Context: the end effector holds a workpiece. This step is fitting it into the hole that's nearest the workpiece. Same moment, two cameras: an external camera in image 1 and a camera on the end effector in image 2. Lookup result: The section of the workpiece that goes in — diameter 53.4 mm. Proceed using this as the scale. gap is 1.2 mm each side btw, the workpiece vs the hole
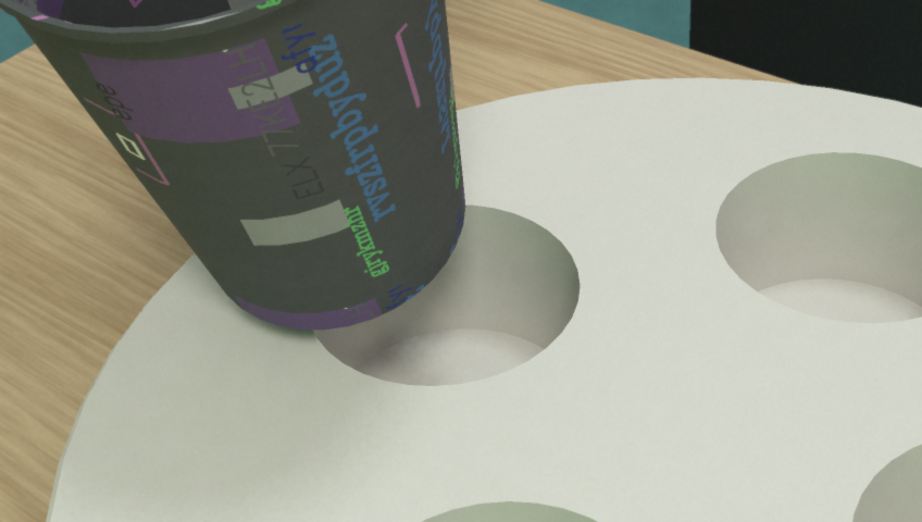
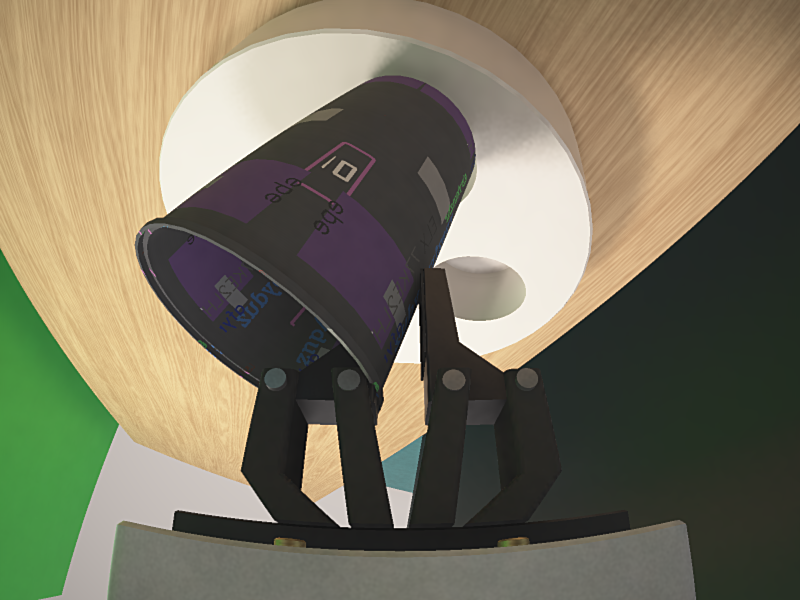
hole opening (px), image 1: (442, 288)
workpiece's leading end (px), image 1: (334, 217)
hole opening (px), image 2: (410, 167)
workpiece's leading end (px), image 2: (405, 142)
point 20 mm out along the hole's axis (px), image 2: (402, 197)
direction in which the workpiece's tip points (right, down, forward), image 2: [0.43, -0.72, 0.54]
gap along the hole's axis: 14 mm
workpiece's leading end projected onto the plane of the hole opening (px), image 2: (411, 122)
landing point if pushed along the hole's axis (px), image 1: (344, 272)
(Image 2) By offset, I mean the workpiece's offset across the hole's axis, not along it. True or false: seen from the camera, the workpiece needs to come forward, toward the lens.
False
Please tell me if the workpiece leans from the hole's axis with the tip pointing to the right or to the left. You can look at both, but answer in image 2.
right
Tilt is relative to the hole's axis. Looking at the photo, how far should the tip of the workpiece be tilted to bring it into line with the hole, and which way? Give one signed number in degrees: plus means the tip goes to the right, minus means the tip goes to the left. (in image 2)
-15°
